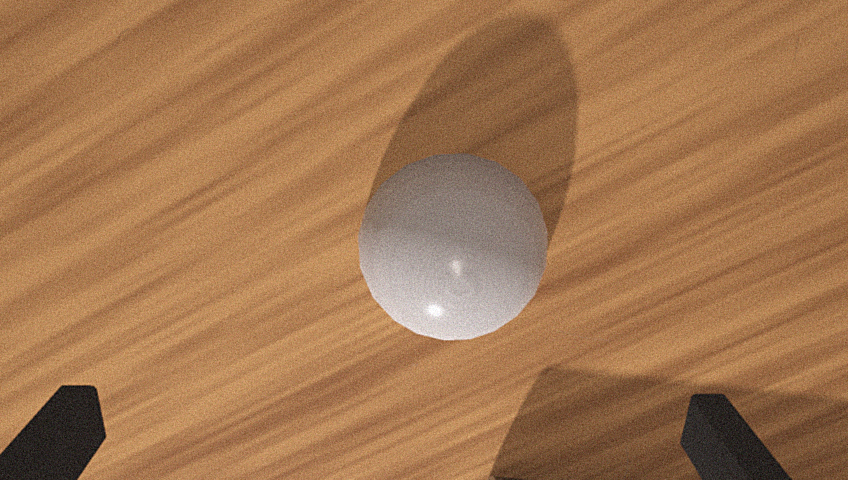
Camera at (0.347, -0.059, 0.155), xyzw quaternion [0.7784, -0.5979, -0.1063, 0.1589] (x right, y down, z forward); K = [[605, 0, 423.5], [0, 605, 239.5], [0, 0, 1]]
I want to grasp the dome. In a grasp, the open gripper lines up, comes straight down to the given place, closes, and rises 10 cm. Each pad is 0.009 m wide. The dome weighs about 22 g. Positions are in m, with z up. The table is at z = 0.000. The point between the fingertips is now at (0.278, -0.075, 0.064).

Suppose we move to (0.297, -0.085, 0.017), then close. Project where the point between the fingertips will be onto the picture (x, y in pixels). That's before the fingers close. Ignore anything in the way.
(456, 237)

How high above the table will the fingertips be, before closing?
0.017 m

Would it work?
No.
